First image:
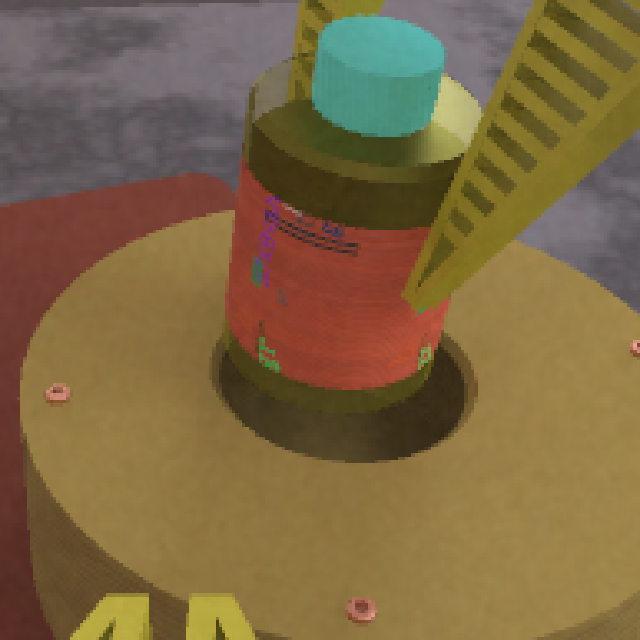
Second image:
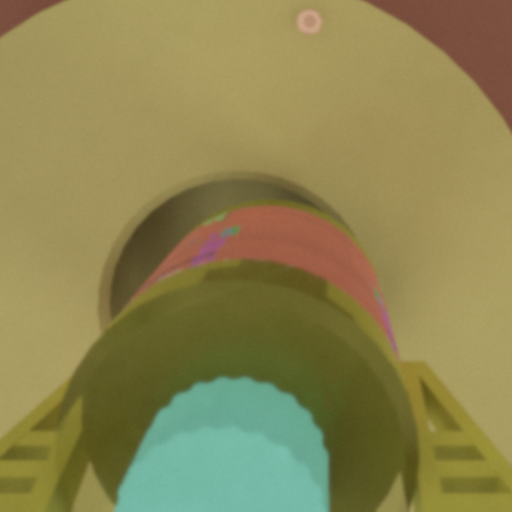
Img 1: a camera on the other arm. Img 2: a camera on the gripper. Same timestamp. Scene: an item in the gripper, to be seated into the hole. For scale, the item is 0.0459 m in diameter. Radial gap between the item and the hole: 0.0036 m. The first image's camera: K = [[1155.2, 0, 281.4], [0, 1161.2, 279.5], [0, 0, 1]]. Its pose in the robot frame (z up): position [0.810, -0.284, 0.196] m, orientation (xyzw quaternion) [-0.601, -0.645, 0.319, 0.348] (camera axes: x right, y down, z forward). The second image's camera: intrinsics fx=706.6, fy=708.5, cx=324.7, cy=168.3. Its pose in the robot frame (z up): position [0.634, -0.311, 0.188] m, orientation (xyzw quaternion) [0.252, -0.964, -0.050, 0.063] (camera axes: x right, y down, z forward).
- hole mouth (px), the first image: [343, 370]
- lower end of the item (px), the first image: [327, 344]
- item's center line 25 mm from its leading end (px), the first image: [344, 253]
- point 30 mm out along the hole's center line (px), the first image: [358, 252]
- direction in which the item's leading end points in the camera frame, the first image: [-0.11, 0.78, 0.62]
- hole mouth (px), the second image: [238, 306]
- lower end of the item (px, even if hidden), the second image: [271, 307]
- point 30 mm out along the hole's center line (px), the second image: [233, 363]
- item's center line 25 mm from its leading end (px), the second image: [260, 354]
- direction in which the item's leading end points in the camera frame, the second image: [0.00, -0.13, 0.99]
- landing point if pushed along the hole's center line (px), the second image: [271, 303]
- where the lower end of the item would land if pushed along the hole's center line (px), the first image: [326, 352]
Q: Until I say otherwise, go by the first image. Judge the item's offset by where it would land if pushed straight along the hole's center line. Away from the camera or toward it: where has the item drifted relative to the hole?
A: Away from it
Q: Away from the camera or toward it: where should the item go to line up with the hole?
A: Toward it
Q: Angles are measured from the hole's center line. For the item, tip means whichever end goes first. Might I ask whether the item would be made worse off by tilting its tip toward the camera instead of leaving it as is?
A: No
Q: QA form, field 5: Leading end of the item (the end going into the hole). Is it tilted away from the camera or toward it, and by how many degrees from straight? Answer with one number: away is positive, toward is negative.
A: 5°
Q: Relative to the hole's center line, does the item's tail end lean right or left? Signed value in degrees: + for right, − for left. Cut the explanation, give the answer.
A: +3
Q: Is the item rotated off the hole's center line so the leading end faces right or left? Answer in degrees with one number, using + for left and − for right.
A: +3
